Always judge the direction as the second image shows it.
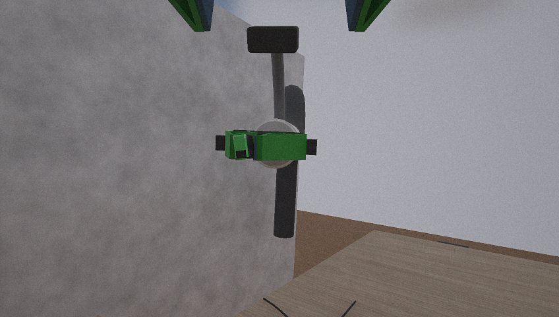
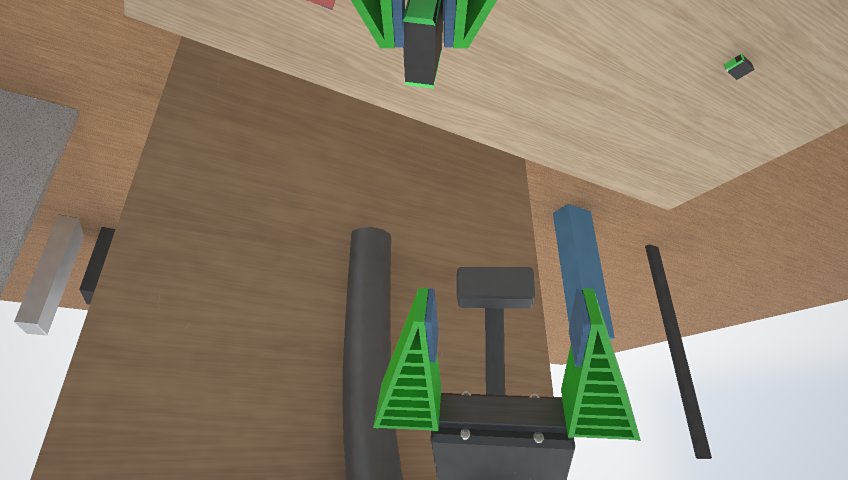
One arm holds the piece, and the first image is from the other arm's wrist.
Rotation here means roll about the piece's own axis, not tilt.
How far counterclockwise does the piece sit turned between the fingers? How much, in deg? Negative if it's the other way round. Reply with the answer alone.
-10
